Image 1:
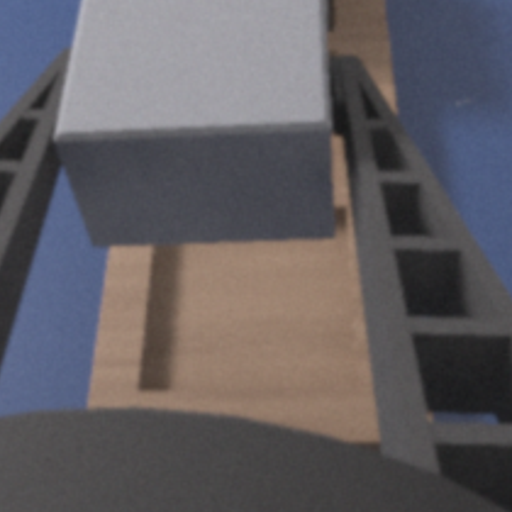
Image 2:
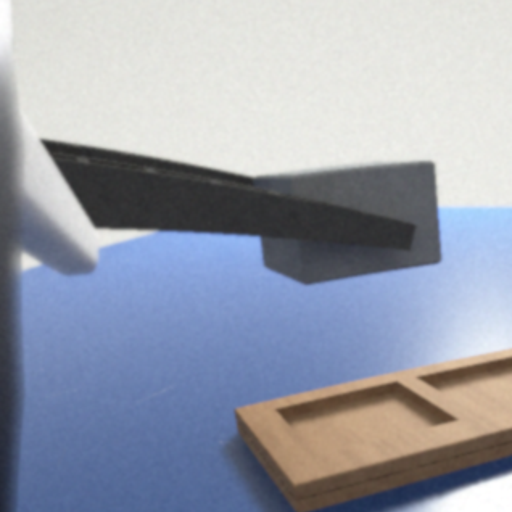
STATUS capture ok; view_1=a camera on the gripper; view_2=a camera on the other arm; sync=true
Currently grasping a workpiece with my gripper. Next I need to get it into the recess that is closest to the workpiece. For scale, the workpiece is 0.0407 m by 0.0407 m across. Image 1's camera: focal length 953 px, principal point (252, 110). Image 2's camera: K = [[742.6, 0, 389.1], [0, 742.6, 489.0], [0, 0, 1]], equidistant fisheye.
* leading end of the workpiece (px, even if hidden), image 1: (218, 152)
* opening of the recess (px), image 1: (248, 292)
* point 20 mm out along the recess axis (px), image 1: (240, 240)
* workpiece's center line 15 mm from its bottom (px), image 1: (208, 96)
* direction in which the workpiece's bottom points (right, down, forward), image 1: [0.08, 0.67, 0.74]
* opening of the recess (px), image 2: (362, 413)
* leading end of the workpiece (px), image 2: (348, 265)
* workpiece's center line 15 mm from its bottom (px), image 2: (343, 215)
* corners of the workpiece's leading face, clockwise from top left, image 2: (267, 268), (382, 249), (437, 263), (306, 285)
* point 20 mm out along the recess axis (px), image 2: (355, 352)
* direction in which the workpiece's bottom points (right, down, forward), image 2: [0.08, 0.89, 0.45]
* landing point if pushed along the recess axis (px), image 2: (363, 411)
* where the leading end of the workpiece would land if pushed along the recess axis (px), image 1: (242, 288)

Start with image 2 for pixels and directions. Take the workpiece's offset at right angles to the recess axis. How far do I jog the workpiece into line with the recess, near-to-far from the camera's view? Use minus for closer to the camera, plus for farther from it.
-1.8 mm

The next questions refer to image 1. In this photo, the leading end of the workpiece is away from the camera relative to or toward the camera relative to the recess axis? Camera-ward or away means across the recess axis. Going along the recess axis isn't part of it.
away

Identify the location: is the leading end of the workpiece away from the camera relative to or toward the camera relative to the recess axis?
away
